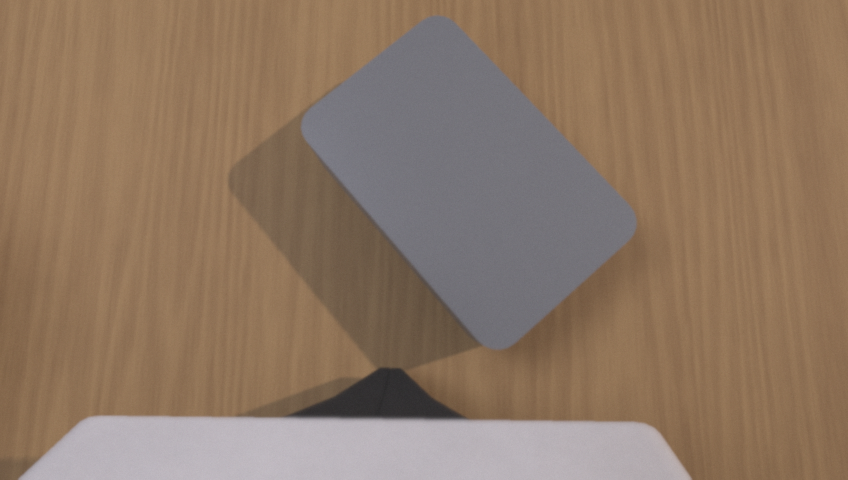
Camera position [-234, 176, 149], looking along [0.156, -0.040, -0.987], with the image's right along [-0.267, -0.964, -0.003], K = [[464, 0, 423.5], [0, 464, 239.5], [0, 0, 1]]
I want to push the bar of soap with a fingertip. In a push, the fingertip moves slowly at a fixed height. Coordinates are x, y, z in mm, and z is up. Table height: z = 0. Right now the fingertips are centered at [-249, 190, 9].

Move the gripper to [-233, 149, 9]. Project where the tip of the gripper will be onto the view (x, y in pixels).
[509, 289]

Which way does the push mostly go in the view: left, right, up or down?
right

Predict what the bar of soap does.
It slides, and turns counterclockwise by about 20° (seen from above).

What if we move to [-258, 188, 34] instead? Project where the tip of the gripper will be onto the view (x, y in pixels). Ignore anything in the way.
[402, 431]

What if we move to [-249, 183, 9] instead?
[415, 371]

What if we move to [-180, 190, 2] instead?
[338, 168]
